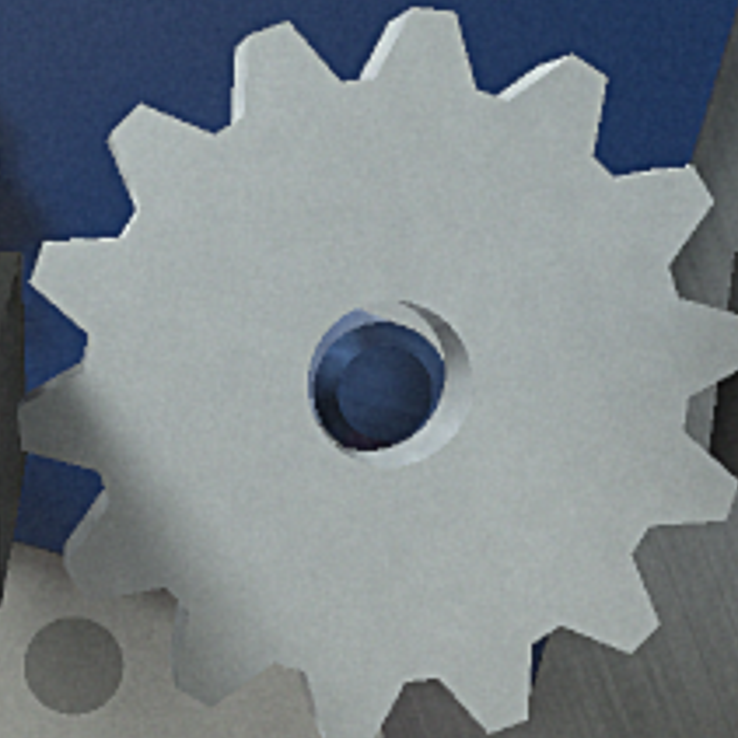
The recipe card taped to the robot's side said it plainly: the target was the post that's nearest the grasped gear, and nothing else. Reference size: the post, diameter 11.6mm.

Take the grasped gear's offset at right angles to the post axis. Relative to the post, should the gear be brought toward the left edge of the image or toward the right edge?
It should be brought toward the right edge.
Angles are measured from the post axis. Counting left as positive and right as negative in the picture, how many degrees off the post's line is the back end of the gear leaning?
-3°
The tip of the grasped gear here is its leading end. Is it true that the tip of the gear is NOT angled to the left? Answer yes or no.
no
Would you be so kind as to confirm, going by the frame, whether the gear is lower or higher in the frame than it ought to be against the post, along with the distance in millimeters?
Higher, 2.4 mm
